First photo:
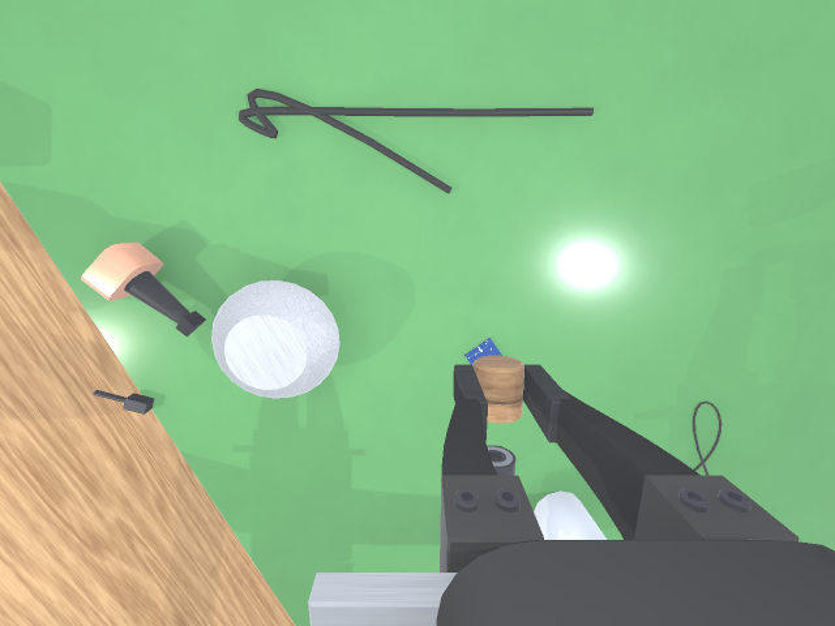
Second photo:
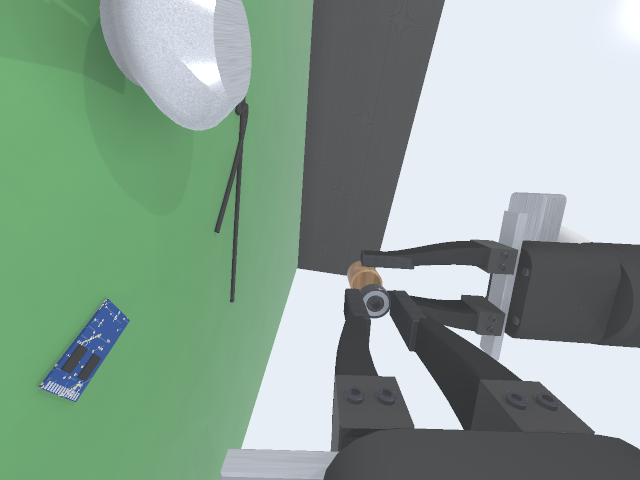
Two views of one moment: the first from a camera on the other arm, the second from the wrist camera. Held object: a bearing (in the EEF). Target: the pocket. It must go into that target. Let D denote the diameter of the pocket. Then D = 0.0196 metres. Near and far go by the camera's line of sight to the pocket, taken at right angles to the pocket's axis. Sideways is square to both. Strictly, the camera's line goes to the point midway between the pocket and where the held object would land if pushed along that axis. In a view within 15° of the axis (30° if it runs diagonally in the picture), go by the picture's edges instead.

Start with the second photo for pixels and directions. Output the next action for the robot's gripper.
It's lined up and straight, so slide it straight in.
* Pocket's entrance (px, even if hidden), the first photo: (496, 412)
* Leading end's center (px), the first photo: (494, 456)
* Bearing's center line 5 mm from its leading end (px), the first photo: (494, 465)
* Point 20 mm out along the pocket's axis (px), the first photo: (495, 452)
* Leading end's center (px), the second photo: (372, 298)
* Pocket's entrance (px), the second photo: (366, 285)
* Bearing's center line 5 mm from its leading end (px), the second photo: (374, 301)
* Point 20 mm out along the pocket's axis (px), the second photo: (372, 297)
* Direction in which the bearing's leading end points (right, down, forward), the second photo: [-0.01, -0.21, 0.98]
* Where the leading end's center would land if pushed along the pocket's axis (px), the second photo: (366, 285)
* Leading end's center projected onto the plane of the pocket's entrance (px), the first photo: (496, 412)
